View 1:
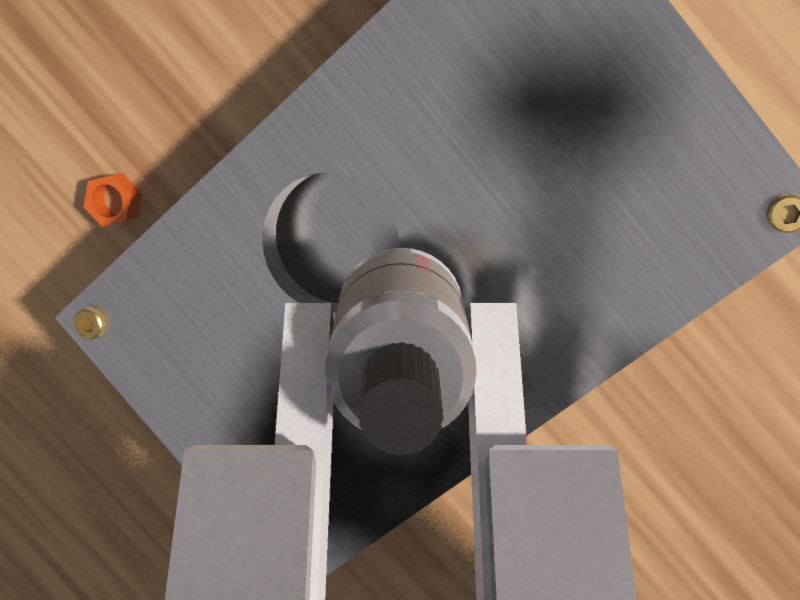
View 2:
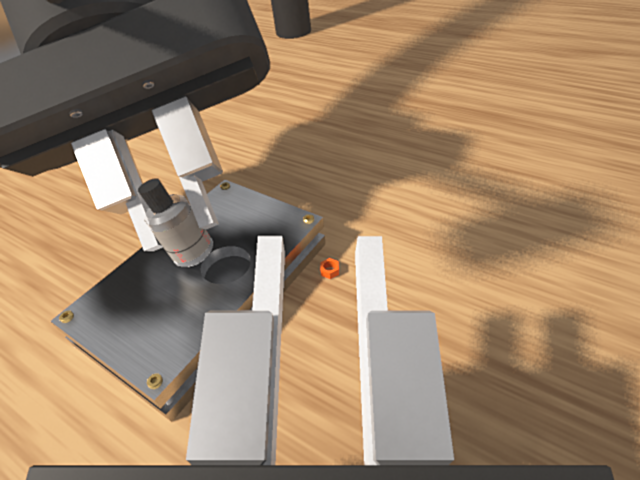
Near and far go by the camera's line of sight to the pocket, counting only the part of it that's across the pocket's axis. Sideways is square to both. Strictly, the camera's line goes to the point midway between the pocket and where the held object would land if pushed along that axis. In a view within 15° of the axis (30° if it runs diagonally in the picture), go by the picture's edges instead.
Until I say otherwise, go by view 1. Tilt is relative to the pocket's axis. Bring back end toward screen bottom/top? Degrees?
Toward screen top, 6°

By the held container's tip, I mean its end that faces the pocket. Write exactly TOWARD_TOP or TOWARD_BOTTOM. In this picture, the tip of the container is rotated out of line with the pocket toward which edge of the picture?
TOWARD_TOP

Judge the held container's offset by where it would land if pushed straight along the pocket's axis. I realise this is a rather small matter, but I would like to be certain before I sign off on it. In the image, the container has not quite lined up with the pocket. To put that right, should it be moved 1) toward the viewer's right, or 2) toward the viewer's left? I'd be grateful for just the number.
2

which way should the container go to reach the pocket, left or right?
left

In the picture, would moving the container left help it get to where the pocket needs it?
Yes

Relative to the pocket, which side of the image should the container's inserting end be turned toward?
Right

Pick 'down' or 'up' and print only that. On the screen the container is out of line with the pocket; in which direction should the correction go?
up

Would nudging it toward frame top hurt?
No

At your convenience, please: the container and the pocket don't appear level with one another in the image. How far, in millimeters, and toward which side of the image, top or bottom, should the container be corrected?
Toward the top, 9.6 mm
